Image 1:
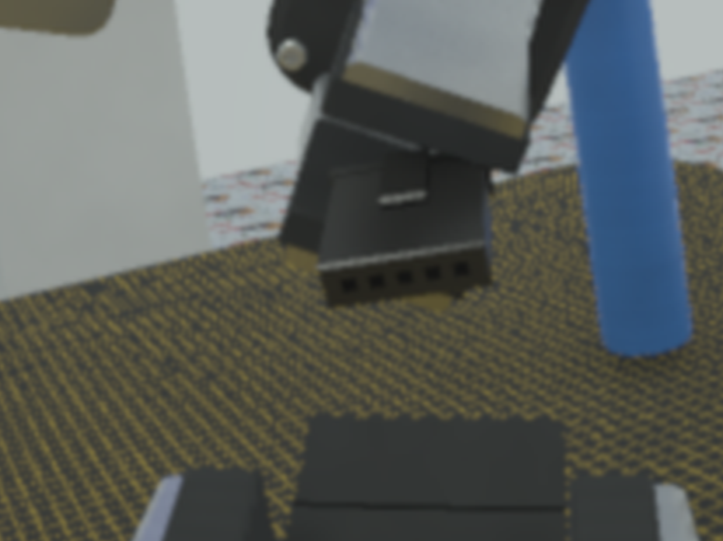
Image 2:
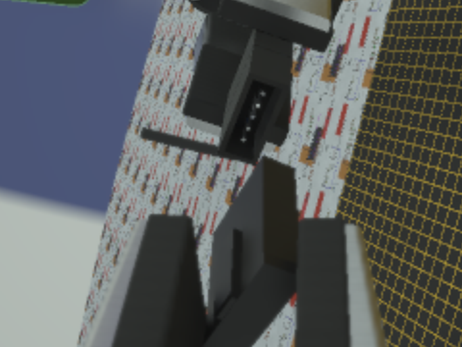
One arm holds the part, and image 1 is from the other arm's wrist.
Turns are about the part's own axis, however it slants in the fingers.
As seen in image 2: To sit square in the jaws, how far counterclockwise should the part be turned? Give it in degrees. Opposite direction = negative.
29
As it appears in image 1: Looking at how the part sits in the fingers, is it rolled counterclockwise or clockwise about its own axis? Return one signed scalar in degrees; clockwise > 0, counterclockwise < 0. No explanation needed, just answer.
-29
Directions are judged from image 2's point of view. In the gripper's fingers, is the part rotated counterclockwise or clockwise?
clockwise
